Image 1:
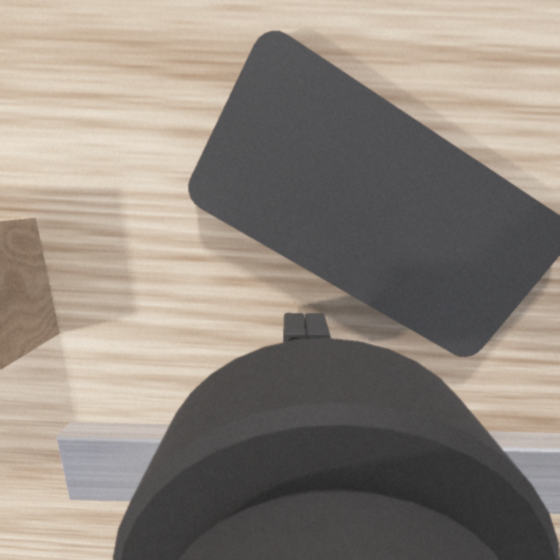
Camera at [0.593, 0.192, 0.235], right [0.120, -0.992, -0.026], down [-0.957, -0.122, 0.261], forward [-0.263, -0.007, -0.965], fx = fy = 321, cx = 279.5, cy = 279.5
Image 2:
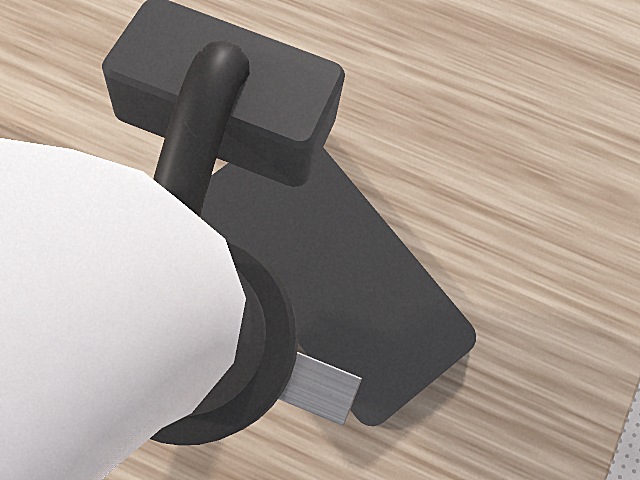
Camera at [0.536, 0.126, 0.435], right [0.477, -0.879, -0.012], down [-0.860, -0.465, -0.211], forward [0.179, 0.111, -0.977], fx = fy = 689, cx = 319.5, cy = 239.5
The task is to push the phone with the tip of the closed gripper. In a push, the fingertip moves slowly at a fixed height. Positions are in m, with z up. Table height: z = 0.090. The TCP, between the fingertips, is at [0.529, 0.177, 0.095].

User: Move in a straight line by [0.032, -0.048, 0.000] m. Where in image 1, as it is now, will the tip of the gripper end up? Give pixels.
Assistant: [420, 283]

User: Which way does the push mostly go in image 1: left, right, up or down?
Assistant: right

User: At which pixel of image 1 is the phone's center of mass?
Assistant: [377, 212]

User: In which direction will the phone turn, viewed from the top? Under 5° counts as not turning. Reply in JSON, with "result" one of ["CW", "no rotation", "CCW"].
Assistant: {"result": "CCW"}
